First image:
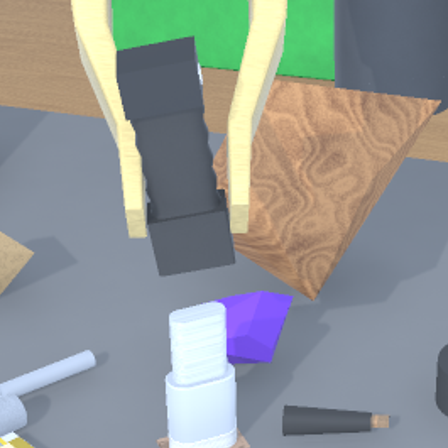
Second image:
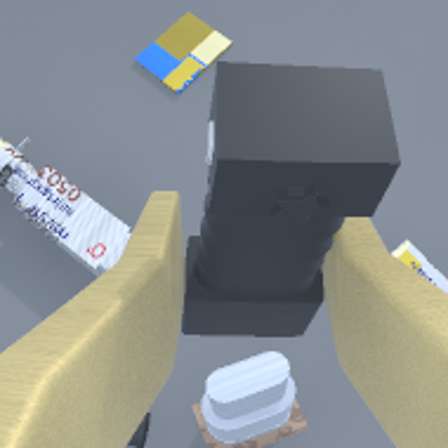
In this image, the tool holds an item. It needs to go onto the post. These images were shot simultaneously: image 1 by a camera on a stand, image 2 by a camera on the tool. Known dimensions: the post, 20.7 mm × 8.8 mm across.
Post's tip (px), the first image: [197, 312]
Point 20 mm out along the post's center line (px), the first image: [194, 261]
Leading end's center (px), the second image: [242, 307]
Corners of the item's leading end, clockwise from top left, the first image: [159, 254], [234, 241], [235, 264], [159, 277]
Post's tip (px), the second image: [247, 377]
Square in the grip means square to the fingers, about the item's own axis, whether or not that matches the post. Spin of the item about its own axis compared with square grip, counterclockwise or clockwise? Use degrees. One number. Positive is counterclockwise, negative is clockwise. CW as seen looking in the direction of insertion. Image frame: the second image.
0
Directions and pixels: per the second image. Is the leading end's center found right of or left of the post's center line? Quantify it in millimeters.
1 mm left
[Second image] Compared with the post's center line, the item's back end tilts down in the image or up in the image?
Up
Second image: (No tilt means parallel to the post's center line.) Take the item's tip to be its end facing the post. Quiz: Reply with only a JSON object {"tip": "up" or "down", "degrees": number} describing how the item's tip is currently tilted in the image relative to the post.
{"tip": "down", "degrees": 3}
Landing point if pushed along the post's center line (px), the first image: [200, 327]
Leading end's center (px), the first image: [196, 259]
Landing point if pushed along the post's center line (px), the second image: [244, 339]
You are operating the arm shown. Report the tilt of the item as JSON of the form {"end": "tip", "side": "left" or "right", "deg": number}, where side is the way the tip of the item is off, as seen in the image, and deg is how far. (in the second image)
{"end": "tip", "side": "left", "deg": 8}
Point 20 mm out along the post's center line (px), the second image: [247, 356]
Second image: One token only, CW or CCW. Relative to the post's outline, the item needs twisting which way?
CCW
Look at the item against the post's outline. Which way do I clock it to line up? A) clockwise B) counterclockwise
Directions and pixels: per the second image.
B
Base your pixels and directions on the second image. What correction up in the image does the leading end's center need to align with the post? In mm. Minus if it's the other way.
-10
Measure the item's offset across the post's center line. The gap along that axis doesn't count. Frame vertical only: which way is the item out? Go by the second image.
Toward the top
